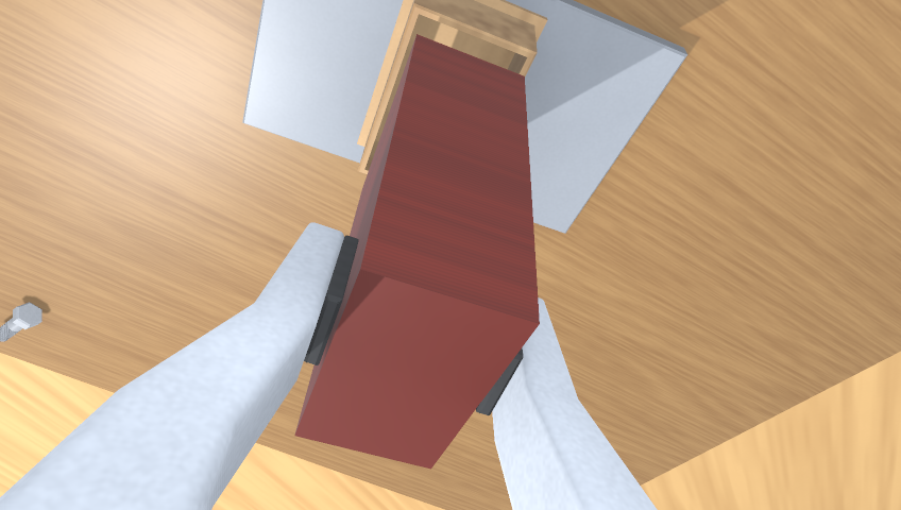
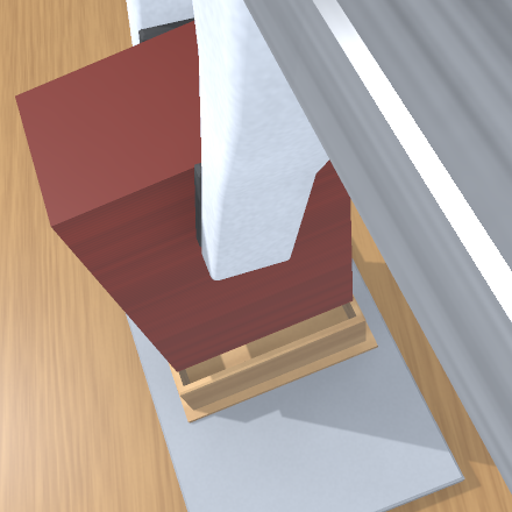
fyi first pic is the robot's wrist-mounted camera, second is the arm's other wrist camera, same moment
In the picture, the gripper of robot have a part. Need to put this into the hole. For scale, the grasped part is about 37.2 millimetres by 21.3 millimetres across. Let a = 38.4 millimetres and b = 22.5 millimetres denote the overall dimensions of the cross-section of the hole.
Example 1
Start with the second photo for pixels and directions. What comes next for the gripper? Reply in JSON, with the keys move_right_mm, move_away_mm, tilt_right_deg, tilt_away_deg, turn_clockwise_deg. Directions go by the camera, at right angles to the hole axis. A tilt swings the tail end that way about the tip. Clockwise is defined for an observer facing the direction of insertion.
{"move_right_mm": -0.1, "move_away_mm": 0.0, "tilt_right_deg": 0, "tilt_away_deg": 0, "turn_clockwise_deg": 0}
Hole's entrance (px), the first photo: [439, 117]
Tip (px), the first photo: [437, 136]
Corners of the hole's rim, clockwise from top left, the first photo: [418, 13], [527, 57], [456, 200], [364, 169]
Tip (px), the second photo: [245, 291]
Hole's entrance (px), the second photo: [250, 304]
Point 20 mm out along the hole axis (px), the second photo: [234, 265]
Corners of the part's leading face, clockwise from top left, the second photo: [146, 281], [310, 214], [352, 300], [177, 372]
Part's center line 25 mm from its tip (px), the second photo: [223, 234]
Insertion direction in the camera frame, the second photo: [0.19, 0.40, 0.89]
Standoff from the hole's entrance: 7.5 mm
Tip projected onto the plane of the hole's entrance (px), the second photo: [251, 304]
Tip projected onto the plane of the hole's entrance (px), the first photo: [439, 117]
